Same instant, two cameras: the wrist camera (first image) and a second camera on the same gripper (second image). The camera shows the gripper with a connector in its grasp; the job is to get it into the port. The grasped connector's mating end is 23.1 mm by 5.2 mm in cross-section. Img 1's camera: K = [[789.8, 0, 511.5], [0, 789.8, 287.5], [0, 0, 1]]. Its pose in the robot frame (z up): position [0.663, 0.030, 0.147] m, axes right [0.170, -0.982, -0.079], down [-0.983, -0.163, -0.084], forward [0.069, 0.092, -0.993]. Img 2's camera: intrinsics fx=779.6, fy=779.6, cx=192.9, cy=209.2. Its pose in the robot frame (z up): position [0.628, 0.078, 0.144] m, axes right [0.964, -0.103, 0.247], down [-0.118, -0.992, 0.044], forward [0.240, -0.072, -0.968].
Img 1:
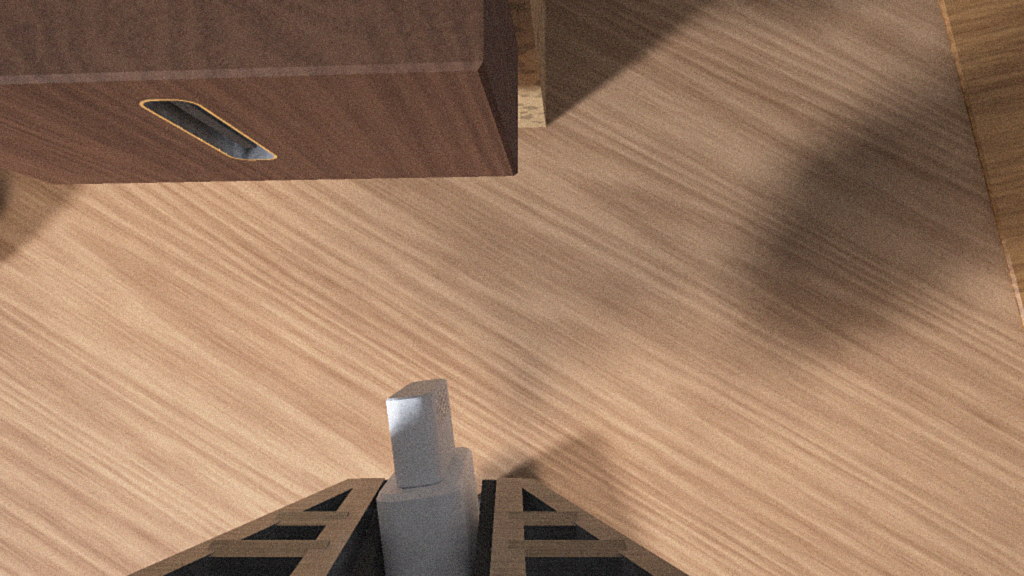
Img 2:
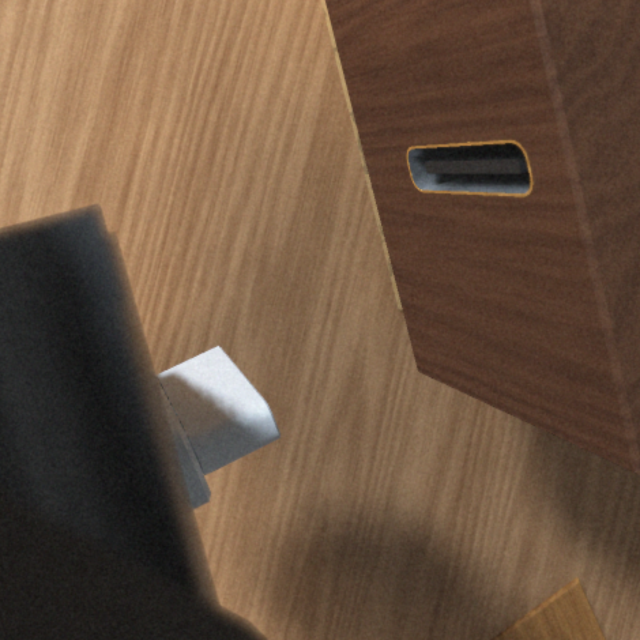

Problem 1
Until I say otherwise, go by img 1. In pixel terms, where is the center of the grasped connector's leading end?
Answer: (419, 387)

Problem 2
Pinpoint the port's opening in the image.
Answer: (216, 133)

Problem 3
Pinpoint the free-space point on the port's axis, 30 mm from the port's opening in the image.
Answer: (208, 403)

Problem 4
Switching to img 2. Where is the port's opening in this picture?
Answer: (462, 168)

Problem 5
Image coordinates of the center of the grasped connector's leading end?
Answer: (247, 387)

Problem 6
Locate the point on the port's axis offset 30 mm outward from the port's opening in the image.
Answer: (225, 244)

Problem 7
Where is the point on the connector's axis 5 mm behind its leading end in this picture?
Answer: (212, 404)

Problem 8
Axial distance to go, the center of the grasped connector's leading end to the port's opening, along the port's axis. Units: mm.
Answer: 28.8 mm

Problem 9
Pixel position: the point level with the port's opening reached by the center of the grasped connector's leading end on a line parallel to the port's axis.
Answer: (440, 316)

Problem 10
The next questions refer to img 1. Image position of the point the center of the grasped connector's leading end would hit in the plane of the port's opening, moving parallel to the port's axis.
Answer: (421, 158)

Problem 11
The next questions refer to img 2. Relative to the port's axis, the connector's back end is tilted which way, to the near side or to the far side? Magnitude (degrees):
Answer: far side, 5 degrees

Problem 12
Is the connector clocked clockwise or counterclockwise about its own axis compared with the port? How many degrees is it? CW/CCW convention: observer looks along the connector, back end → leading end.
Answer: clockwise, 5 degrees

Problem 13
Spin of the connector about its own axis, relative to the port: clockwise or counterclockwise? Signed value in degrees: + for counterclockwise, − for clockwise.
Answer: -5

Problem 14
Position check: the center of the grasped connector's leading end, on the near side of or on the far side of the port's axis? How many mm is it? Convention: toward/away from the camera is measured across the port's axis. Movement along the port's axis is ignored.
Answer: far side, 18.2 mm

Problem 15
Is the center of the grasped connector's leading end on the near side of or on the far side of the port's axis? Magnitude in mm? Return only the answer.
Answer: far side, 18.2 mm

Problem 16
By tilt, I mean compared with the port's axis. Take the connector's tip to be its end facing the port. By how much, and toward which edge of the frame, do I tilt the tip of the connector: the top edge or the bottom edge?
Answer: 6° toward the bottom edge

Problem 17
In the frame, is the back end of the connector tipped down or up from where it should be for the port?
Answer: down
